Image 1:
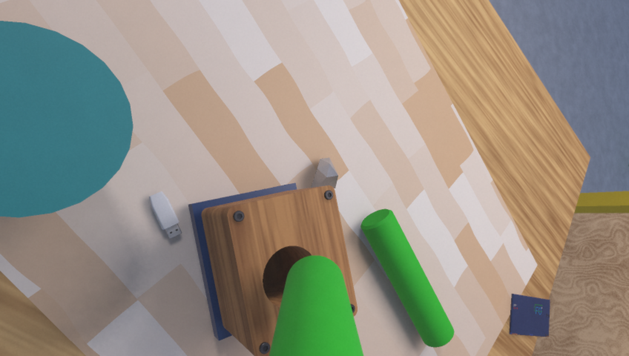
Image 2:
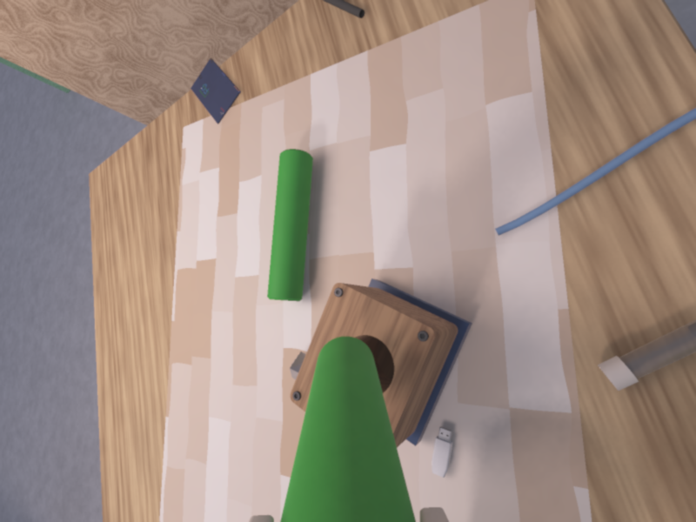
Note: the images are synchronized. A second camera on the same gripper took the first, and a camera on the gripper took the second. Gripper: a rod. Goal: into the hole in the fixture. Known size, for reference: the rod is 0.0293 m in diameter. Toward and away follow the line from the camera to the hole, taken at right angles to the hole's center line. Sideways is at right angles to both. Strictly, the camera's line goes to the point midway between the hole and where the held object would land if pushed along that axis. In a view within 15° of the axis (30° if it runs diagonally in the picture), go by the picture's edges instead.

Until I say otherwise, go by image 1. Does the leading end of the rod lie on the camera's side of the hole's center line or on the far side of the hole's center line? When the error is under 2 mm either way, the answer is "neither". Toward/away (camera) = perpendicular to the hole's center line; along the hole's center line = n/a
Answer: far side
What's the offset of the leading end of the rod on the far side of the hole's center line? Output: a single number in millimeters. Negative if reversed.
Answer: +4.6
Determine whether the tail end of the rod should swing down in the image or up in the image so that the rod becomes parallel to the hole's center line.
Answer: up
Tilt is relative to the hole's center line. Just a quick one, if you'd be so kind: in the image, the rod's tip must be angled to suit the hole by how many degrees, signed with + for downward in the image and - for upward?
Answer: +18°
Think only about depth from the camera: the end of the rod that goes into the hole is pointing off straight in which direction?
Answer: Away from the camera
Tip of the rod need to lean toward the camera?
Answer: Yes
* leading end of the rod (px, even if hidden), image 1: (315, 282)
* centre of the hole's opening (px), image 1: (291, 276)
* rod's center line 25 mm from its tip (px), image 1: (315, 302)
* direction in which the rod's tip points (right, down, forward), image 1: [0.00, -0.05, 1.00]
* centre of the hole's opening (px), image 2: (366, 365)
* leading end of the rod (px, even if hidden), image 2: (345, 362)
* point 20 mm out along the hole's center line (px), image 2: (348, 371)
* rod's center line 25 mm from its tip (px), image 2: (345, 382)
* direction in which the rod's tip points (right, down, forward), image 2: [0.00, -0.05, 1.00]
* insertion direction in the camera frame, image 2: [0.49, 0.13, 0.86]
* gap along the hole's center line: 17.4 mm
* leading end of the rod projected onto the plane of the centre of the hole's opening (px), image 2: (360, 359)
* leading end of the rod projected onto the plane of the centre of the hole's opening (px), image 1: (299, 277)
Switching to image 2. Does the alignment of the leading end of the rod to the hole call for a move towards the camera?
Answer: yes
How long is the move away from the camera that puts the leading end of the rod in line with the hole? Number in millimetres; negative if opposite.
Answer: -2.1
